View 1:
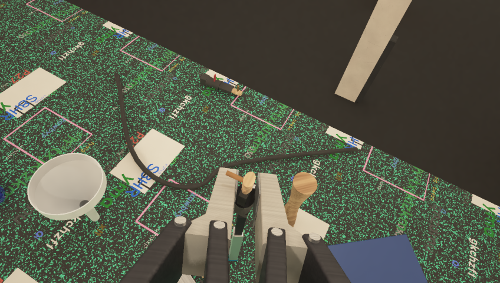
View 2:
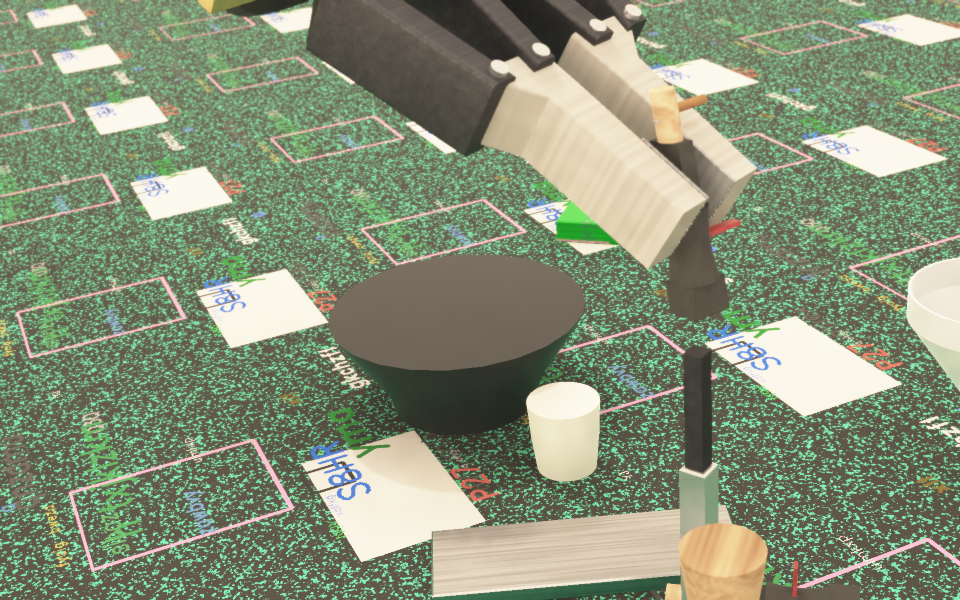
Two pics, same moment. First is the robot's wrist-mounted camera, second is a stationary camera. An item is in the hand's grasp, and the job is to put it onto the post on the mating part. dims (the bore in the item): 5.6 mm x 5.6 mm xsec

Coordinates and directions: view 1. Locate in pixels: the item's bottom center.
(242, 206)
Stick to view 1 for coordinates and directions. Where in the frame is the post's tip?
(242, 213)
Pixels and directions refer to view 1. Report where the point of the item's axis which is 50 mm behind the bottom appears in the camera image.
(248, 183)
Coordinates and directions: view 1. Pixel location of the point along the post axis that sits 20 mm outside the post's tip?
(245, 201)
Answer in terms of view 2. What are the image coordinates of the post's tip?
(697, 351)
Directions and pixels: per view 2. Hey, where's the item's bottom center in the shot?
(700, 310)
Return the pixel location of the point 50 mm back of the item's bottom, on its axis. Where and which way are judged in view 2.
(666, 116)
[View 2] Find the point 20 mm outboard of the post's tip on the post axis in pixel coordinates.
(696, 280)
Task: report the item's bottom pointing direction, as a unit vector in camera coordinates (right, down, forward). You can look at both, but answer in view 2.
[0.21, 0.93, 0.31]
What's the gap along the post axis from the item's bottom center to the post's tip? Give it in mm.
11.3 mm
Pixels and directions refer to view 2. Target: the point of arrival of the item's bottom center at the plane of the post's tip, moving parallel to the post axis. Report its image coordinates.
(700, 350)
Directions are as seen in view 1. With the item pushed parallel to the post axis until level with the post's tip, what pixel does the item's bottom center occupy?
(240, 213)
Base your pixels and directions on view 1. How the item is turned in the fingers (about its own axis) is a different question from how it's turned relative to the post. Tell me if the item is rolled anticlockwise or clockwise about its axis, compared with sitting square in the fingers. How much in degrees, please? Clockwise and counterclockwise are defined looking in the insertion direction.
Clockwise, 19°
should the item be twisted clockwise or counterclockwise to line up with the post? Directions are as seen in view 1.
counterclockwise
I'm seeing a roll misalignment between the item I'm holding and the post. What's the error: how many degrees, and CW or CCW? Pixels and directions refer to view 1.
24° CW
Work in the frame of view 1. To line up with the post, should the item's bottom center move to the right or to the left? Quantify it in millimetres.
Right, 1.2 mm
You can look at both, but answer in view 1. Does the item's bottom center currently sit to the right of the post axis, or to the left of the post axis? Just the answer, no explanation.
Left
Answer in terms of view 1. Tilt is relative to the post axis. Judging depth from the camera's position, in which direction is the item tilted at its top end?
Toward the camera's position
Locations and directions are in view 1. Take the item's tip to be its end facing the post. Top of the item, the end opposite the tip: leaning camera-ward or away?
Camera-ward
